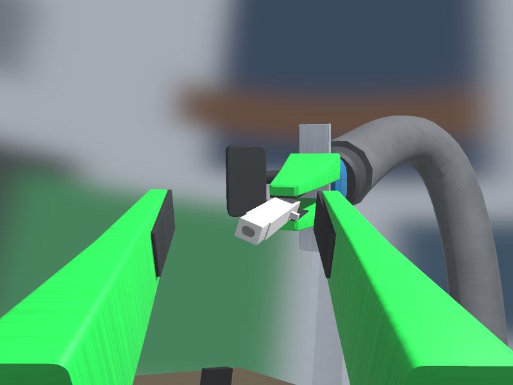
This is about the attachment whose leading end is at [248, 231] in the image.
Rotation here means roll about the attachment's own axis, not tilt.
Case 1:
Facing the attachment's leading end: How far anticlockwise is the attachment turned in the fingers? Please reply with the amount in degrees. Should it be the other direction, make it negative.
-19

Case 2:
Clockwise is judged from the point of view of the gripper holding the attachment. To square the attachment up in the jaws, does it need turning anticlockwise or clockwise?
clockwise

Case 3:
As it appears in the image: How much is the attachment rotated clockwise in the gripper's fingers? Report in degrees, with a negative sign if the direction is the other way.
19
